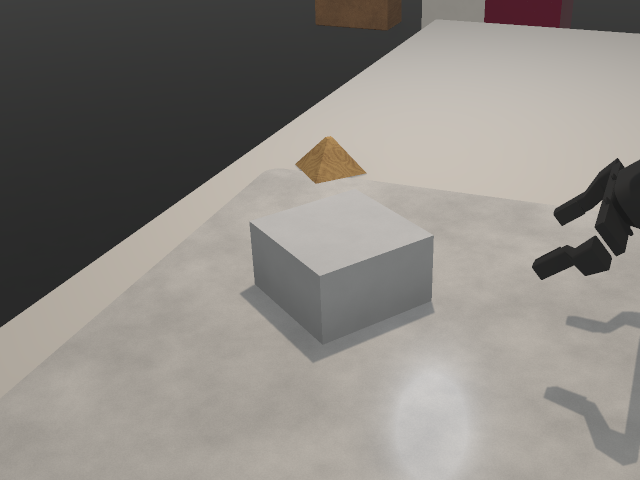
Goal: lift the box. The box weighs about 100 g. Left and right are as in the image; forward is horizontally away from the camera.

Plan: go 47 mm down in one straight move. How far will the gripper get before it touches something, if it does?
All the way
